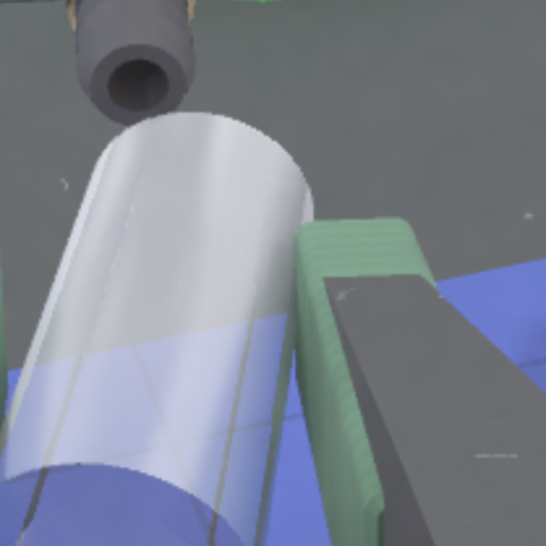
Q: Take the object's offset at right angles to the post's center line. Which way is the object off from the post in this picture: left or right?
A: right
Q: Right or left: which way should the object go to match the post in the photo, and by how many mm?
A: Left, 3.5 mm
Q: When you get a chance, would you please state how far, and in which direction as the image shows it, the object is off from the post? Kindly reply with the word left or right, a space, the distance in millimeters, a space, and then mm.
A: right 3.5 mm
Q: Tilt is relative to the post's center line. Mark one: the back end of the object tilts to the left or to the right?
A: left
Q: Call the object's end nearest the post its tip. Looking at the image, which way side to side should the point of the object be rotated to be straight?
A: Left
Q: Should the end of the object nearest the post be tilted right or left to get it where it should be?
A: left
